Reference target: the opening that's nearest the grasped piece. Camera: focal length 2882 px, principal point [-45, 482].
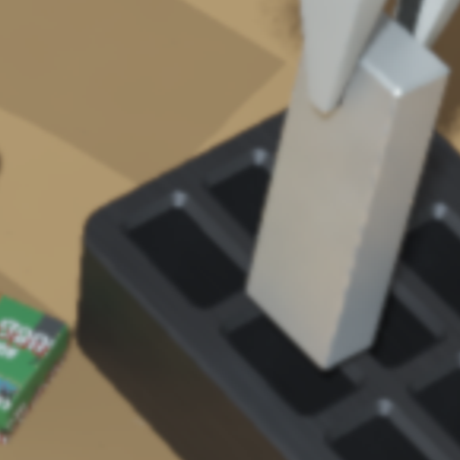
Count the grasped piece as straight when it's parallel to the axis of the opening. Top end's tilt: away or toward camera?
away
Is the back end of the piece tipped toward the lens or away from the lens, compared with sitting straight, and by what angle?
Away from the lens, 4.0°
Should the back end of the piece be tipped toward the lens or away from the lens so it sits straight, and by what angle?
Toward the lens, 4.0°
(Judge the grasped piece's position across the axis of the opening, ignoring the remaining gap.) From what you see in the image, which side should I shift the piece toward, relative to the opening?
The left
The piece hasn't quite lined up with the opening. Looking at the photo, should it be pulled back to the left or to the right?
It should be pulled back to the left.
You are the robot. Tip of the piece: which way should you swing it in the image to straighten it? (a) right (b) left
a
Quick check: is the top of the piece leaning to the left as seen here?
No.
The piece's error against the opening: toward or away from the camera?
Away
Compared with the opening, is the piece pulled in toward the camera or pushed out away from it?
Pushed out
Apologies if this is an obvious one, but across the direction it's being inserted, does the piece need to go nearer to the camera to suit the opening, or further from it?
nearer
